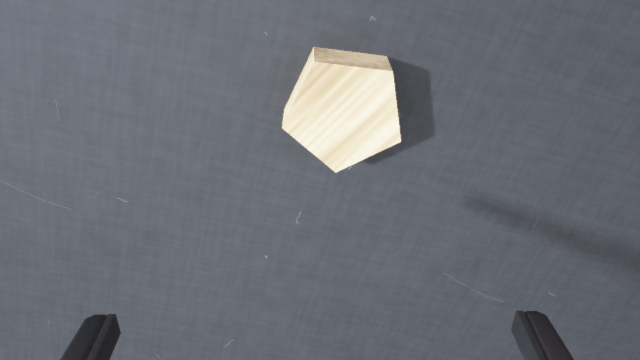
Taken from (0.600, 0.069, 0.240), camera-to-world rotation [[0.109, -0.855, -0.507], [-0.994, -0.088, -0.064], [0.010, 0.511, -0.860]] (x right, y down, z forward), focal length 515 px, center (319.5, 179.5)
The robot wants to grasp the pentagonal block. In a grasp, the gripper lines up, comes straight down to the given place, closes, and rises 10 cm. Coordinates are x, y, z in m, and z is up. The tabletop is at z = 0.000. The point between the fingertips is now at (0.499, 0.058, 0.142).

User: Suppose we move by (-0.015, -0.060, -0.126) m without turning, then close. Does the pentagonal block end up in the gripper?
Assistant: No.

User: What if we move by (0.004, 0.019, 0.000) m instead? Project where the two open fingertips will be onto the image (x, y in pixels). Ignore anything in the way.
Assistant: (40, 304) and (445, 301)

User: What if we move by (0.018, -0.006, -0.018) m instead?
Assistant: (156, 227) and (530, 225)
